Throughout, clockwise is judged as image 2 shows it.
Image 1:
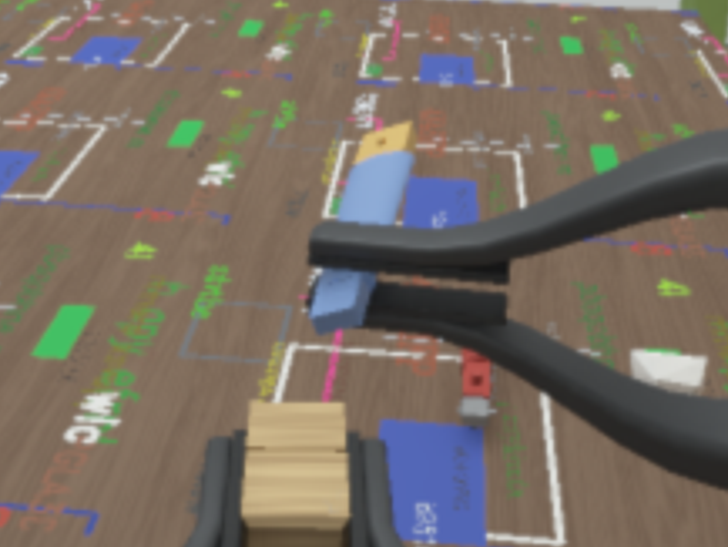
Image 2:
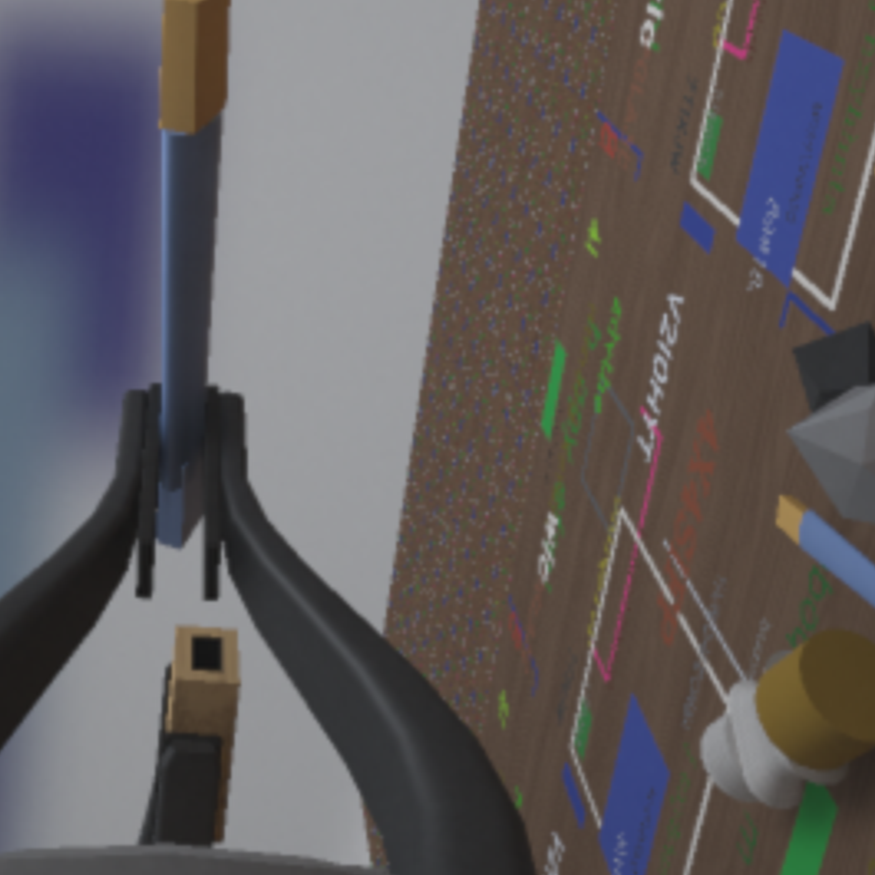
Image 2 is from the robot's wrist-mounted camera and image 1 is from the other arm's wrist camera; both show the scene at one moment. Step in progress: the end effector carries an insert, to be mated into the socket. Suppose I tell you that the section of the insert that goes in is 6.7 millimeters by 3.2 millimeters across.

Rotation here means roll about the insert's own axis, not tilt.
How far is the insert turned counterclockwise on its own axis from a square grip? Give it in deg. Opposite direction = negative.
-21.9
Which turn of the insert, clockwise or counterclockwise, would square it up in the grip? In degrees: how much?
Counterclockwise, 21.9°
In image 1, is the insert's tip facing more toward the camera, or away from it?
Toward
